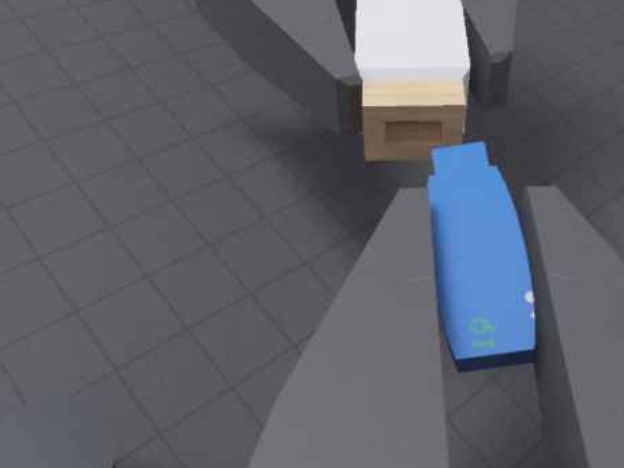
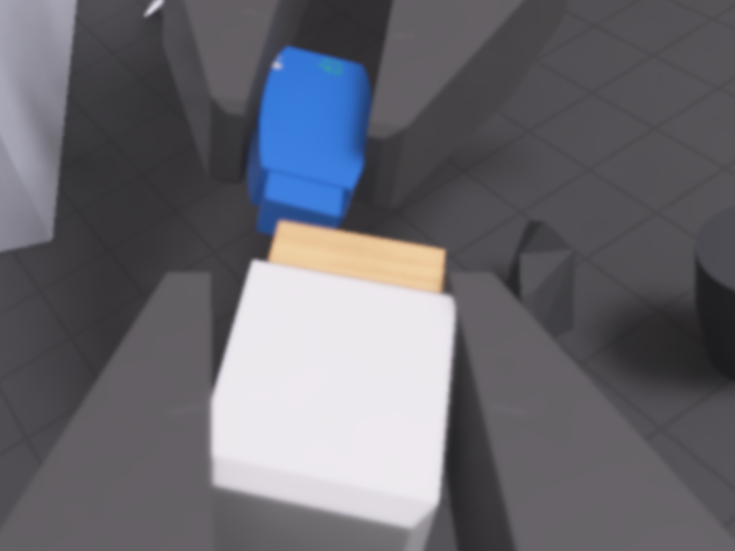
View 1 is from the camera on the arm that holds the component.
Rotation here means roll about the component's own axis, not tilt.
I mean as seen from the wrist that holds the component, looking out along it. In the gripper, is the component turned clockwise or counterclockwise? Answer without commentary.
counterclockwise
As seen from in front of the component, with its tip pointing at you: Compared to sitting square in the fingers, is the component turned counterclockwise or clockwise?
clockwise
